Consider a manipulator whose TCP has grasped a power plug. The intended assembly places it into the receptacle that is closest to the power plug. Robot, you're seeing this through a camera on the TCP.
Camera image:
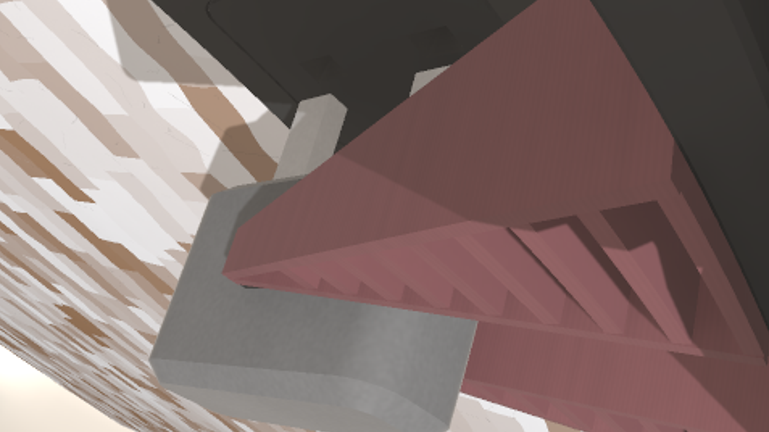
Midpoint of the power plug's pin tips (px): (380, 89)
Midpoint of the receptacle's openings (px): (375, 56)
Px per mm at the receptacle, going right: 7.1
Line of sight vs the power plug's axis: 57°
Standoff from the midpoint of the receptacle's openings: 3 mm
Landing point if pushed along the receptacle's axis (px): (388, 72)
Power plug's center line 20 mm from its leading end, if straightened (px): (324, 202)
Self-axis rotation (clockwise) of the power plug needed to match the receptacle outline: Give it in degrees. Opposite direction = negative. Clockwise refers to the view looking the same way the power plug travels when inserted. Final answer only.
-2
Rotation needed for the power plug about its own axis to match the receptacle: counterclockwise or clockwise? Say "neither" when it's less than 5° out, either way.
neither
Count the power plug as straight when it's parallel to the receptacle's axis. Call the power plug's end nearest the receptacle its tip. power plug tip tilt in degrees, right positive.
-8
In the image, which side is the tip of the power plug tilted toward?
Left
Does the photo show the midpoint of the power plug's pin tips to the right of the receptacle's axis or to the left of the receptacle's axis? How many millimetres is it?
3 mm right
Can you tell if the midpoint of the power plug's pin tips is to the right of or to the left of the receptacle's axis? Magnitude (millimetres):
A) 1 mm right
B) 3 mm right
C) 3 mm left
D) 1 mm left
B
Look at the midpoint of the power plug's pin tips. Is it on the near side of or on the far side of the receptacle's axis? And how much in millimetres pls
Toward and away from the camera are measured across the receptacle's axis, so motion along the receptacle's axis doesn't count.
2 mm to the far side
